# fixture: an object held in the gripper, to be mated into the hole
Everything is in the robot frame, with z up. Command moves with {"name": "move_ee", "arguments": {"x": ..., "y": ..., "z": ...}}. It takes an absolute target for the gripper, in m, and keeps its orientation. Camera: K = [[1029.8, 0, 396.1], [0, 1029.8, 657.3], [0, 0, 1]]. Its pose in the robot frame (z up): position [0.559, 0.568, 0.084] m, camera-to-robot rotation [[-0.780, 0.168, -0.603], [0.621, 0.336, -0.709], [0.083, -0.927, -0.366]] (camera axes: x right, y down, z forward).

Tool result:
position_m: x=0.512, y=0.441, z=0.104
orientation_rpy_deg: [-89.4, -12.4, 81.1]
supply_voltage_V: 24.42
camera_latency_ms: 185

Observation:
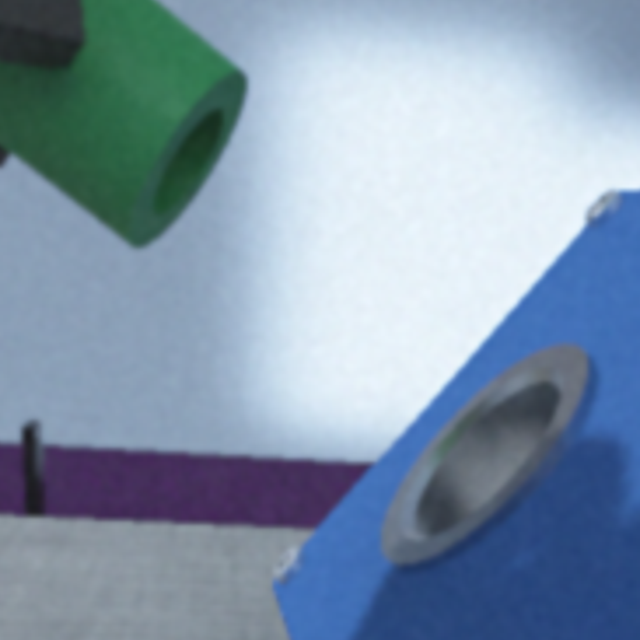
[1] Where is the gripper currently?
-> x=0.512, y=0.441, z=0.104

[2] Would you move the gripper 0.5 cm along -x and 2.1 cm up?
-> {"name": "move_ee", "arguments": {"x": 0.507, "y": 0.441, "z": 0.125}}

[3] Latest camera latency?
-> 185 ms
